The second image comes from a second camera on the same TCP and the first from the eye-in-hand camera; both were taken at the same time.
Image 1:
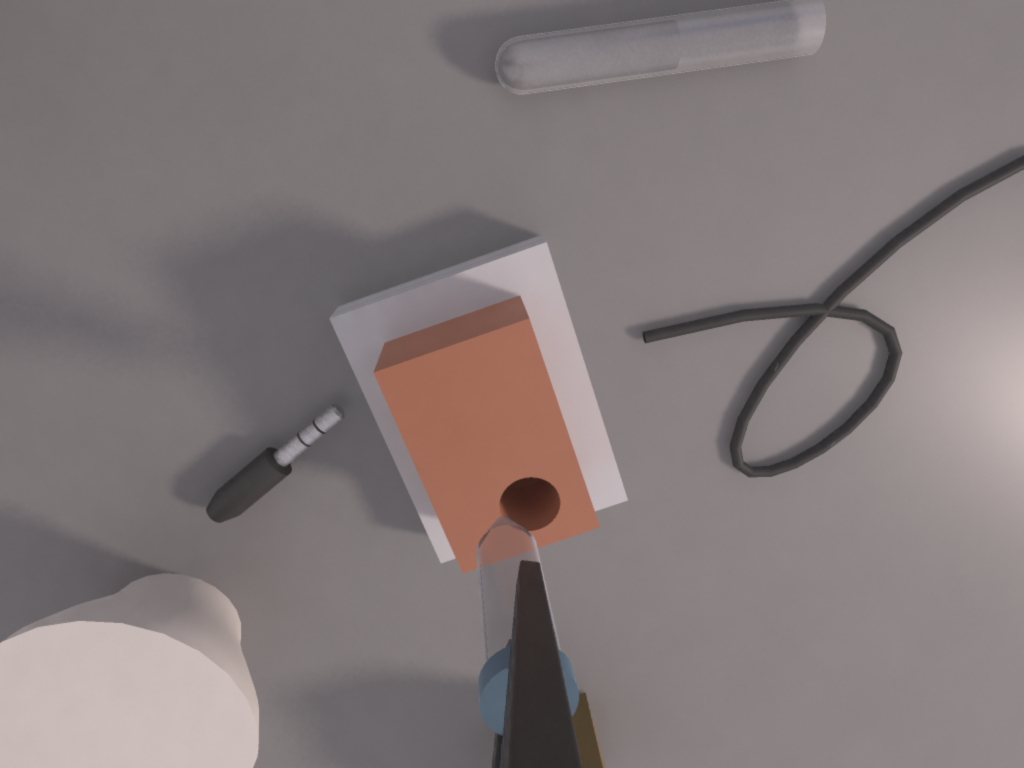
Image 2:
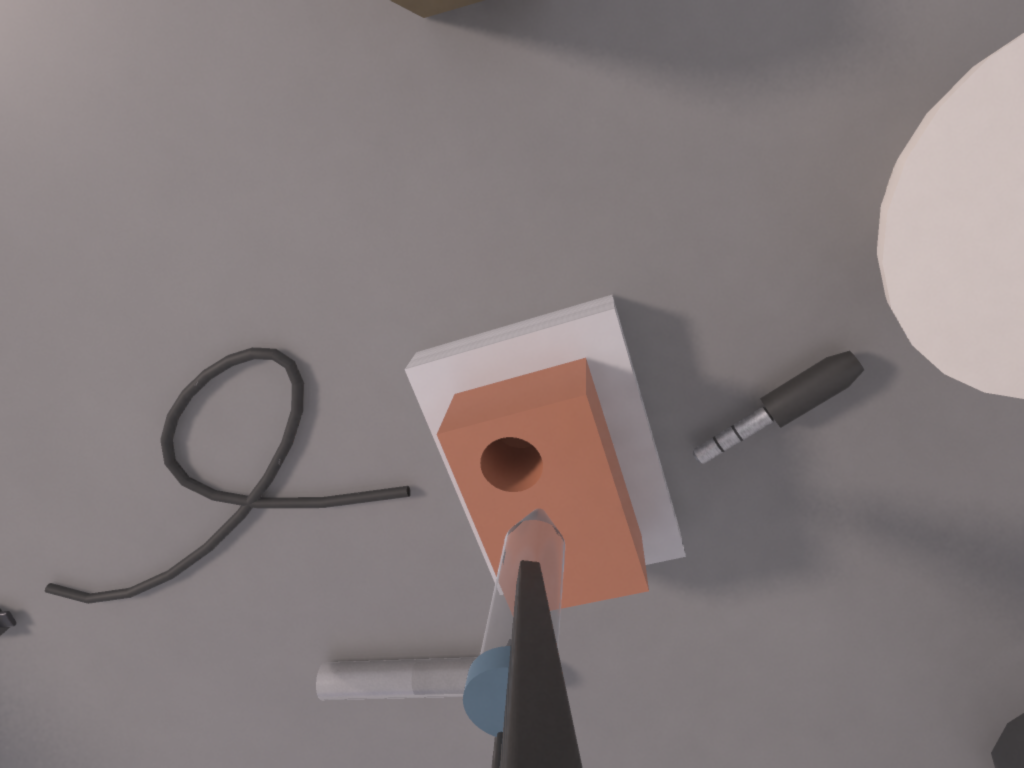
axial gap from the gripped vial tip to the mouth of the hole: 17.6 mm
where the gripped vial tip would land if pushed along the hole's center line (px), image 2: (542, 481)
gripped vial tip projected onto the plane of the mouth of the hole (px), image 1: (499, 491)
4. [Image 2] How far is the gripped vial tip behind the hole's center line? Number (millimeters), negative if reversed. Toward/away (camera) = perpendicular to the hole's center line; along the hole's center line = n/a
3.9
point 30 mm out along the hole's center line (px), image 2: (499, 522)
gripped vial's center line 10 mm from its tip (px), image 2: (536, 535)
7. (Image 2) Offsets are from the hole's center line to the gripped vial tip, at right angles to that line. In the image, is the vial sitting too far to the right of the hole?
Yes
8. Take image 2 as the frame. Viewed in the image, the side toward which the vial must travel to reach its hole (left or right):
Left
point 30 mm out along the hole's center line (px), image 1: (541, 561)
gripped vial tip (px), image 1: (502, 521)
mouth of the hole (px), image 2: (511, 465)
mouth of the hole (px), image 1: (529, 504)
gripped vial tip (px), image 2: (539, 514)
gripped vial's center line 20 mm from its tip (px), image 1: (508, 564)
